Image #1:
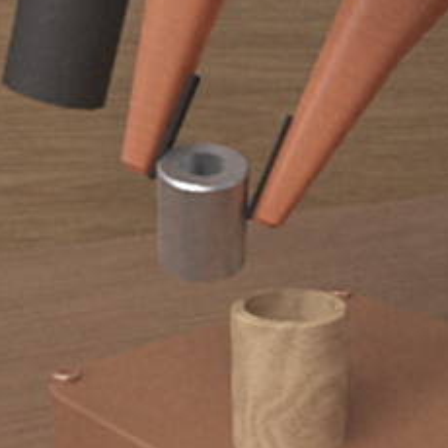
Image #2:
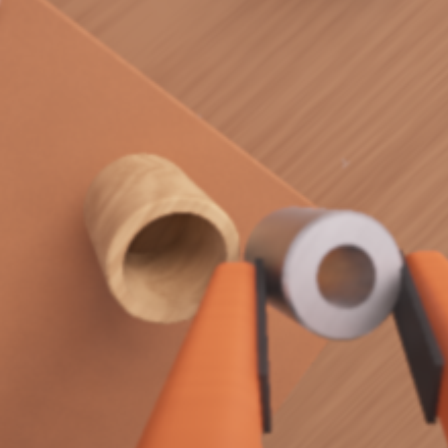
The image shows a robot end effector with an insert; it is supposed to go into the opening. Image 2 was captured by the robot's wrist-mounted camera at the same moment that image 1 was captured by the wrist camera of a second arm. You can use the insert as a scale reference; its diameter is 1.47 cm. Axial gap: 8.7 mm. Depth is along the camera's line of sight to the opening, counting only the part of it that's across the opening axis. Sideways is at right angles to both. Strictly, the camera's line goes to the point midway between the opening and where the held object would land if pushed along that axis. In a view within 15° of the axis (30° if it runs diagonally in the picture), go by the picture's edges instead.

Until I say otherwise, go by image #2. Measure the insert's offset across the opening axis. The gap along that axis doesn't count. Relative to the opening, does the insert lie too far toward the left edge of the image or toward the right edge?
It lies too far toward the right edge.

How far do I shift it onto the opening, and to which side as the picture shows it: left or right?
12.8 mm to the left

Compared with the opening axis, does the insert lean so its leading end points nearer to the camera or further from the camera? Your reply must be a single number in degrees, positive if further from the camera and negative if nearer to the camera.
18

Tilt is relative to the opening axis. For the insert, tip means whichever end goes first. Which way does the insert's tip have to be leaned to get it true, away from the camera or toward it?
Toward
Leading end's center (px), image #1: (202,257)
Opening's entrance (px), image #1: (289,305)
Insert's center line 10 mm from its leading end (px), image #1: (202,207)
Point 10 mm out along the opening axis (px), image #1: (289,250)
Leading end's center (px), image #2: (293,258)
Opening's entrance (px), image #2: (176,262)
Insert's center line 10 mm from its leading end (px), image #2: (319,267)
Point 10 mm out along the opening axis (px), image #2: (196,293)
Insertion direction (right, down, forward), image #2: [-0.40, -0.28, 0.87]
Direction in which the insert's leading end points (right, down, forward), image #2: [-0.28, 0.01, 0.96]
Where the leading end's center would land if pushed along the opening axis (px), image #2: (268,236)
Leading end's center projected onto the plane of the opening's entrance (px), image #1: (203,305)

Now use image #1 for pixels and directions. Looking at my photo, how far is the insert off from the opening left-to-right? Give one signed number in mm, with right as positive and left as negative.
-14.7 mm

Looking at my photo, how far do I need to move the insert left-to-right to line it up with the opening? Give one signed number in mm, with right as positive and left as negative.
+14.7 mm
